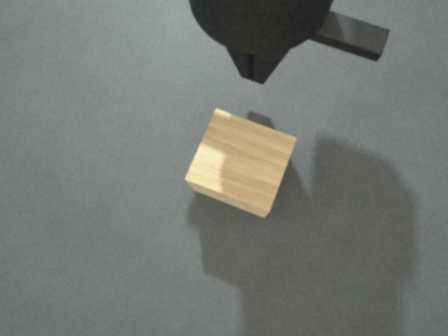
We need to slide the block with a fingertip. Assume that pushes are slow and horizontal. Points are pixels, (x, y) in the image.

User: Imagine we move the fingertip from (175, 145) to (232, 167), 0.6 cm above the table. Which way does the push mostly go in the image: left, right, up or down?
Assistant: right

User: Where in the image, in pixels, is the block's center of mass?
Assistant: (241, 166)

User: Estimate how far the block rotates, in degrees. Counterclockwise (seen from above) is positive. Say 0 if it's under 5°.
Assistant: 0
